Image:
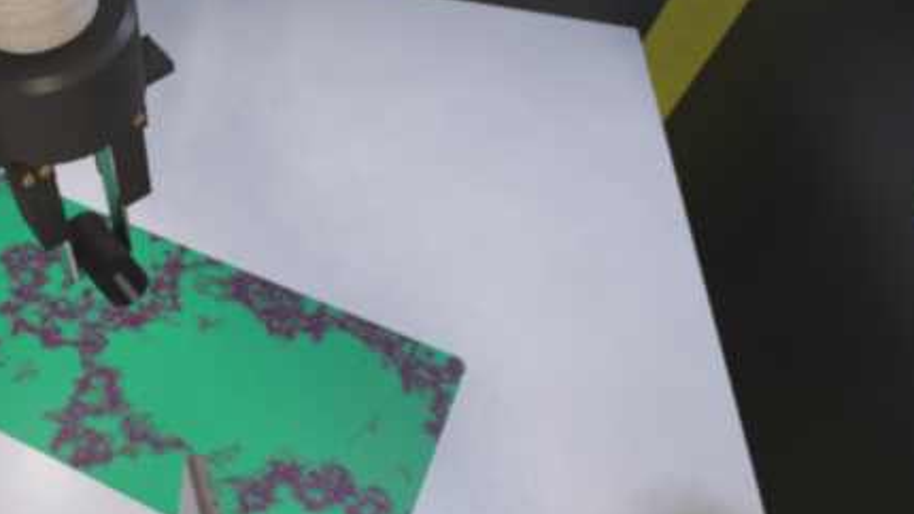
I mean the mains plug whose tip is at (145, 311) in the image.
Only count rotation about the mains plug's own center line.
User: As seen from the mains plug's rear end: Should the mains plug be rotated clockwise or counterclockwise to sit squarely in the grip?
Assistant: counterclockwise
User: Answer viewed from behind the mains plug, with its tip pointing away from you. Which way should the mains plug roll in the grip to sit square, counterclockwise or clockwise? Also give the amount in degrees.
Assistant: counterclockwise, 15°
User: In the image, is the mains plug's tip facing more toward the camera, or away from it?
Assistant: toward
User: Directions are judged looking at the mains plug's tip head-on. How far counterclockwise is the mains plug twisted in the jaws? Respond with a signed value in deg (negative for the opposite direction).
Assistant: 15
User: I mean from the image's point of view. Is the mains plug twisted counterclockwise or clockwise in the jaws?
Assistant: counterclockwise
